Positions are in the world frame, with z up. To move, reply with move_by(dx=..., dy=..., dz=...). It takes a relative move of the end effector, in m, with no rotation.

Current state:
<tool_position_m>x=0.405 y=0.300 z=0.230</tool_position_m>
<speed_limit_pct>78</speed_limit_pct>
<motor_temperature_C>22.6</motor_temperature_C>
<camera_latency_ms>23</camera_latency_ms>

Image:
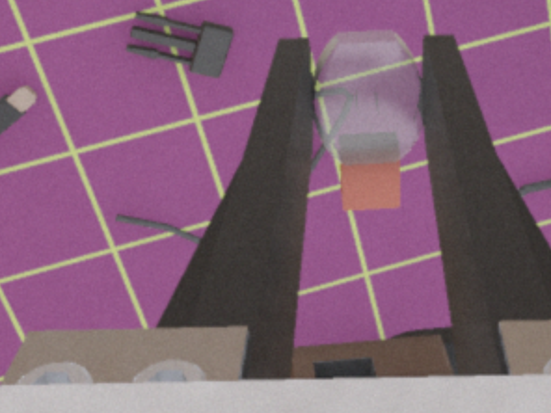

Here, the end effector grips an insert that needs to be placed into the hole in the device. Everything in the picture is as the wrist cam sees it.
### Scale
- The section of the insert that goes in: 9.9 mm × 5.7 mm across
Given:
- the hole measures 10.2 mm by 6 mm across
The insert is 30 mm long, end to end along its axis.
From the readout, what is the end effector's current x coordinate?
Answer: 0.405 m
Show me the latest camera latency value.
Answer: 23 ms
